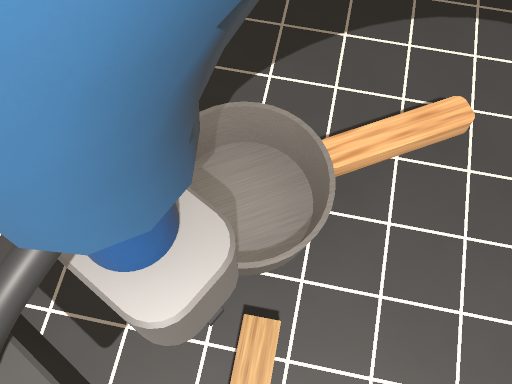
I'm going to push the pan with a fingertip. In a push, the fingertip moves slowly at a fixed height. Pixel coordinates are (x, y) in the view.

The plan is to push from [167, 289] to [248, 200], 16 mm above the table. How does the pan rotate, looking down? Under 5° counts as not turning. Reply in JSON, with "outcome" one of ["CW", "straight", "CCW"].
{"outcome": "straight"}
